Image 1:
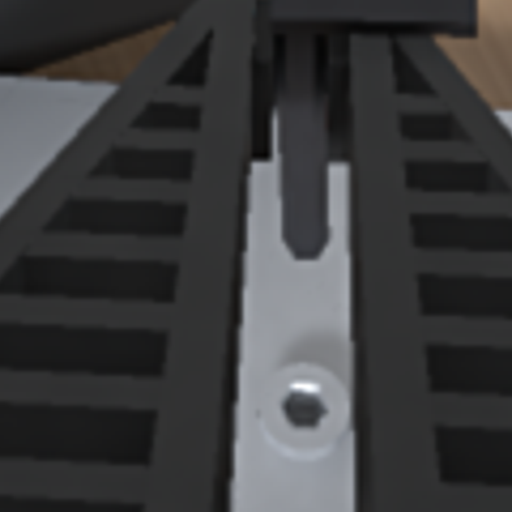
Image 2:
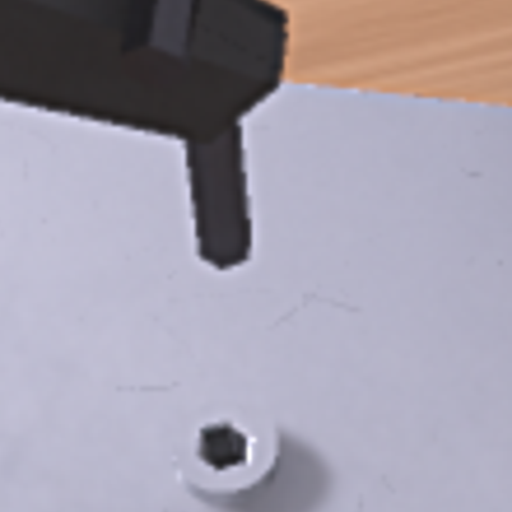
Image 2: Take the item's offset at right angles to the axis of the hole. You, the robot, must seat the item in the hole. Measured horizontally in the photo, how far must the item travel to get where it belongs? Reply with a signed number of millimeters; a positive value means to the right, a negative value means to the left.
-2.0 mm
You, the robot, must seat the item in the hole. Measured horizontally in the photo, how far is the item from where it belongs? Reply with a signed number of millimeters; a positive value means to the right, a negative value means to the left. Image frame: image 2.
+2.0 mm
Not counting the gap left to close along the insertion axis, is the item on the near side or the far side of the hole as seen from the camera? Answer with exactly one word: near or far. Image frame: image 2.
near
